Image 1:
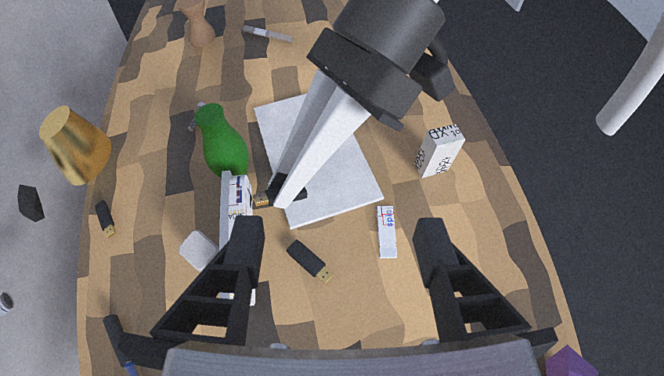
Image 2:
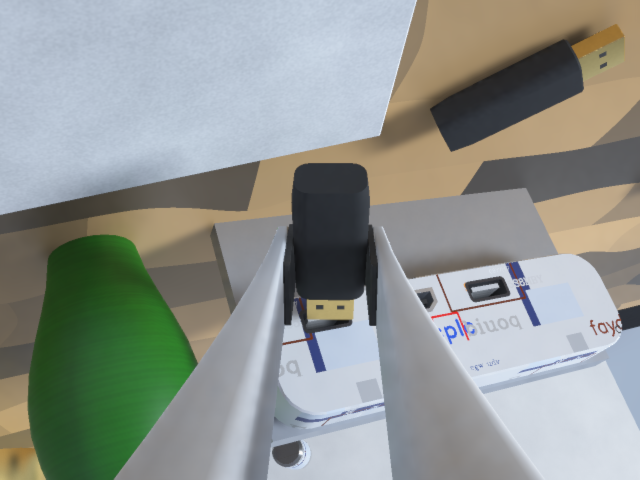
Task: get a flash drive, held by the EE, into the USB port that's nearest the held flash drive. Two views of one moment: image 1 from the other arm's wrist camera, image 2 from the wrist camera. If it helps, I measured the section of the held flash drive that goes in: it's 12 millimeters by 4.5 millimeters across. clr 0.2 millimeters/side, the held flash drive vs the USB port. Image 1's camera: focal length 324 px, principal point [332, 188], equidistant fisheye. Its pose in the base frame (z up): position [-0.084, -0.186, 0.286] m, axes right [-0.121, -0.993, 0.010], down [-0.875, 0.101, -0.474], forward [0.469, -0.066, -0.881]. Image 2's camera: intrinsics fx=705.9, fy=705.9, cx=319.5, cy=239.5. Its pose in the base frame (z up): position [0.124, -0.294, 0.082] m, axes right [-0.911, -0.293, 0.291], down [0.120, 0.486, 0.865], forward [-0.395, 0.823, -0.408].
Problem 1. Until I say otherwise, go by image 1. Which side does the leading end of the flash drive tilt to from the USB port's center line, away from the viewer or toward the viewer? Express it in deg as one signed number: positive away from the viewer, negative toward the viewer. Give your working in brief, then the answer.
If it were straight, the flash drive would be seen about 80° from end-on
It's seen about 99° from end-on
Its tail end leans 99 - 80 = 19° away from the viewer, so its leading end points toward the viewer
Answer: -19

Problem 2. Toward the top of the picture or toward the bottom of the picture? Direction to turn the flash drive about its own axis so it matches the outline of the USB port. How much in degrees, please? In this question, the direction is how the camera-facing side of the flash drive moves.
Down, 20°
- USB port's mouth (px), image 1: [250, 200]
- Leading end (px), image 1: [254, 200]
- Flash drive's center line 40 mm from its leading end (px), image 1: [295, 192]
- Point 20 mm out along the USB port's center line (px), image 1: [272, 198]
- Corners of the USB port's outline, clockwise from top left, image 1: [250, 193], [251, 196], [251, 208], [250, 205]
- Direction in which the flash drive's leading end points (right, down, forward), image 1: [-0.90, 0.18, -0.39]
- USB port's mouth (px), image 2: [326, 318]
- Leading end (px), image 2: [330, 312]
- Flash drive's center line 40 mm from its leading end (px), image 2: [330, 208]
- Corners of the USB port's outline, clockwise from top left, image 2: [302, 313], [344, 306], [349, 322], [307, 330]
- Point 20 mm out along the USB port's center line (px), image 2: [350, 285]
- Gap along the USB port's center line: 3.7 mm
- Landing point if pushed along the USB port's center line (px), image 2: [326, 318]
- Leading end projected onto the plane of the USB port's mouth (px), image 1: [250, 200]

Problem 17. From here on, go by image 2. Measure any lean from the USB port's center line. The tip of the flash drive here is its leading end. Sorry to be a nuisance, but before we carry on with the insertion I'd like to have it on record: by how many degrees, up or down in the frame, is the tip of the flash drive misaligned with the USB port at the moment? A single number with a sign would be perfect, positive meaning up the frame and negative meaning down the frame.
-10°
